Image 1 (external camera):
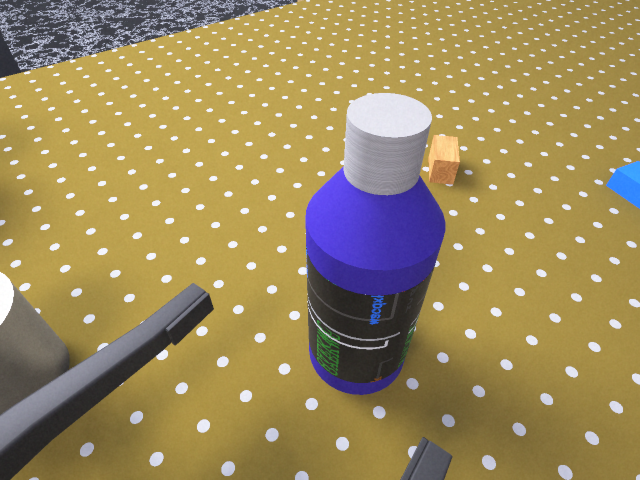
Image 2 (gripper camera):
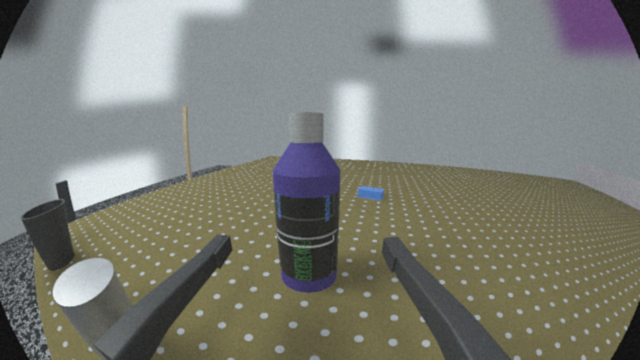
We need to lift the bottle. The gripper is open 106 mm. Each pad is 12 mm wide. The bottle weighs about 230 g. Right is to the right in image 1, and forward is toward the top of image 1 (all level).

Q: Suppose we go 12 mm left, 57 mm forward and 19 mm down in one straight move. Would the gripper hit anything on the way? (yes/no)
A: yes
